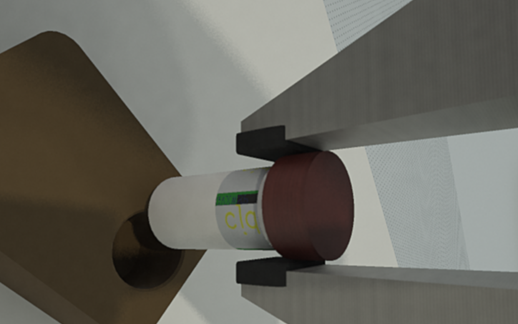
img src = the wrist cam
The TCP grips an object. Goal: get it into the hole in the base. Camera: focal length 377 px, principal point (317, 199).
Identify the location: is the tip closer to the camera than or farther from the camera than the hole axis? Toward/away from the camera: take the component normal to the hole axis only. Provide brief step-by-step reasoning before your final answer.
Tip at (177, 212), hole at (151, 249)
Gap along the axis ≈ 6.4 mm
Pushed straight in, it lands at (166, 213)
Its miss has a component of 13.5 px farther from the camera
Scale that way ≈ 2.48 px/mm
Offset = 13.5 / 2.48 = 5.4 mm
=> farther

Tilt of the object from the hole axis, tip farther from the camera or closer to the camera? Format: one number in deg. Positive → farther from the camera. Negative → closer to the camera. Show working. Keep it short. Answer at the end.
Tip at (177, 212)
50 mm back along its center line: (297, 207)
If it were straight, that would be at (294, 207)
The difference has a component of 3.6 px farther from the camera
At about 1.99 px/mm, that's 3.6 / 1.99 = 1.8 mm
Its rear end leans asin(1.8 / 50) = 2° that way, so its tip points closer to the camera
=> -2

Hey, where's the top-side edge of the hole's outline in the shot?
(152, 210)

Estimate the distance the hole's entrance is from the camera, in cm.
14.4 cm

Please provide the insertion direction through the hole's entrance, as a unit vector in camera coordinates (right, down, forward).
[-0.85, 0.05, 0.52]

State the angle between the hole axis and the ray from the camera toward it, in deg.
35°

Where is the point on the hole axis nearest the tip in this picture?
(163, 249)

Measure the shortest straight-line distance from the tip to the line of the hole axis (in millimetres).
13.8 mm
